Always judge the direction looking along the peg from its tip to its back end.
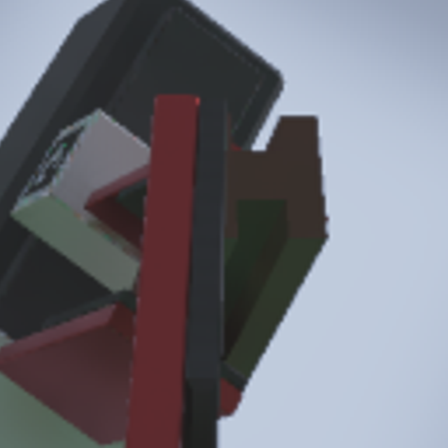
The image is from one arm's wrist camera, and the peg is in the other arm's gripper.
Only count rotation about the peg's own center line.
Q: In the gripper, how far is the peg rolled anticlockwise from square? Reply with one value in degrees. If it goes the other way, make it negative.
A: 30
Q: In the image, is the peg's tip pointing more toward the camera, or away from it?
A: Toward
